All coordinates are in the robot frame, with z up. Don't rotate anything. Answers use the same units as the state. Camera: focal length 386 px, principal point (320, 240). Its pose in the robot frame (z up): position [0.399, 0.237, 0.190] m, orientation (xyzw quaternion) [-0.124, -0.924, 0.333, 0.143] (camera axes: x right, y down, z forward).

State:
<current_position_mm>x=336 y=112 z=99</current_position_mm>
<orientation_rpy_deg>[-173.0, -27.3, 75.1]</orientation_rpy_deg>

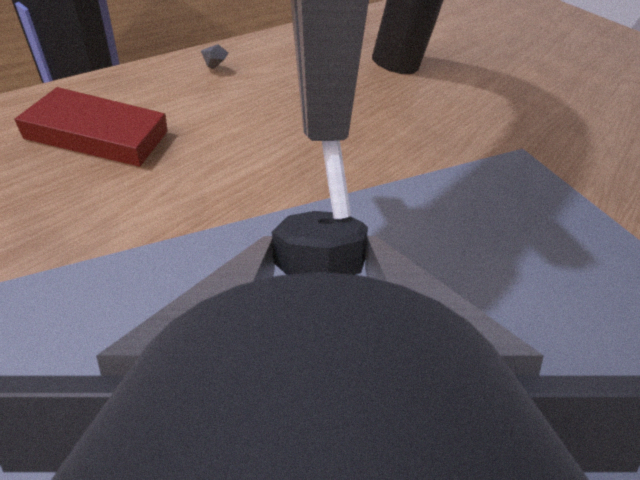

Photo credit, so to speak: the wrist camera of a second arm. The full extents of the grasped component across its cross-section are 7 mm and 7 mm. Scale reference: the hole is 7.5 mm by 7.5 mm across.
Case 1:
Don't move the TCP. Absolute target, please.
x=336 y=112 z=99
